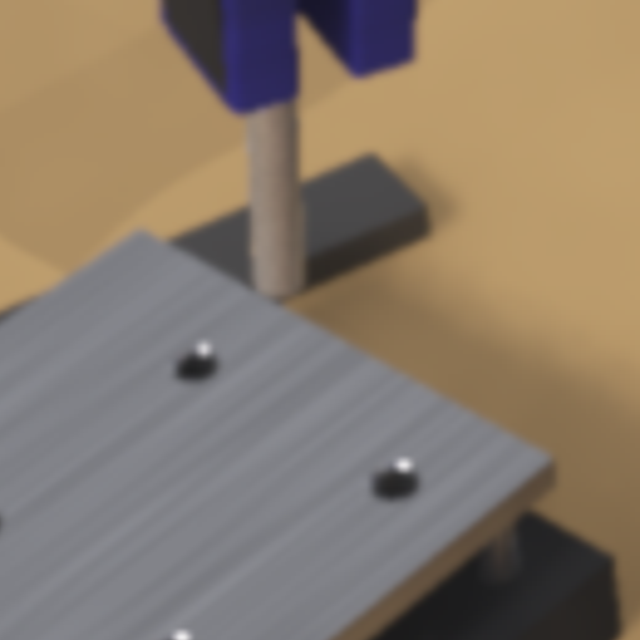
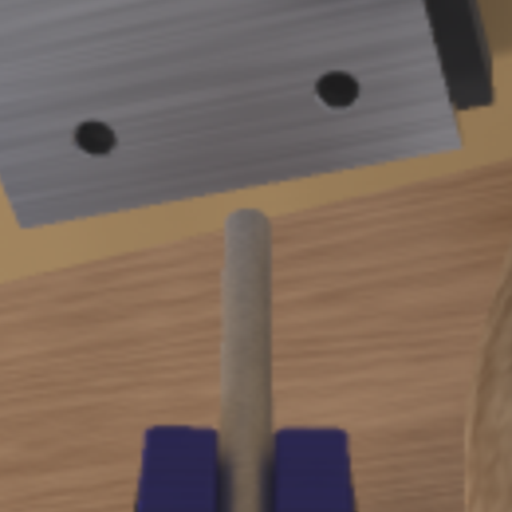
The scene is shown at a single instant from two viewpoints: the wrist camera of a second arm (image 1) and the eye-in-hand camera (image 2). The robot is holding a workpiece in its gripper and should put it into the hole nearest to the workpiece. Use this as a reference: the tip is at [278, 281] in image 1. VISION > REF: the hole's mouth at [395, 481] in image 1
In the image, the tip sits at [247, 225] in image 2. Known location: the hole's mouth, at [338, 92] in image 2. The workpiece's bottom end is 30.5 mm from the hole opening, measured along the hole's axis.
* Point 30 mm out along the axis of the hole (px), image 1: [352, 259]

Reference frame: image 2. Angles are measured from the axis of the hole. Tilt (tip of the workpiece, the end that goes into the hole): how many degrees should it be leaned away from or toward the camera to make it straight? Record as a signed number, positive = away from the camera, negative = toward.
5.5°

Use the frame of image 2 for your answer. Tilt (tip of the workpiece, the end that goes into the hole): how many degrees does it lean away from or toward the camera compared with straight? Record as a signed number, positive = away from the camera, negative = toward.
-5.5°

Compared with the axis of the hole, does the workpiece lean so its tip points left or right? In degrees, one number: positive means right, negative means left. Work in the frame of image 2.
-6.8

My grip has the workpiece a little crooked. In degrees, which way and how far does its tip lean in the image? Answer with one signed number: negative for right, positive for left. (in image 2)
6.8°
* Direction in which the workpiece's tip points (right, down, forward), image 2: [0.02, -0.57, 0.82]
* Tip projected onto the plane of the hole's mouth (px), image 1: [328, 507]

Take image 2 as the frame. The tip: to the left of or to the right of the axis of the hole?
Left

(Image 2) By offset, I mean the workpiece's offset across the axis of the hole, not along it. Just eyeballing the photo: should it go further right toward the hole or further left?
It should go further right.
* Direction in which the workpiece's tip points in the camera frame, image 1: [-0.04, 0.65, 0.76]
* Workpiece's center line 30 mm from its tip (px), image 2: [245, 448]
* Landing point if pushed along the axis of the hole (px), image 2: [275, 83]
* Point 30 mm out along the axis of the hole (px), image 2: [320, 233]

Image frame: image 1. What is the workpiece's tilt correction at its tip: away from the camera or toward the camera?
The tip needs 3.8° toward the camera.

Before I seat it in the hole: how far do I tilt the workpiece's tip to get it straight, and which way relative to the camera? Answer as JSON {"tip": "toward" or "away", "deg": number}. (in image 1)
{"tip": "toward", "deg": 3.8}
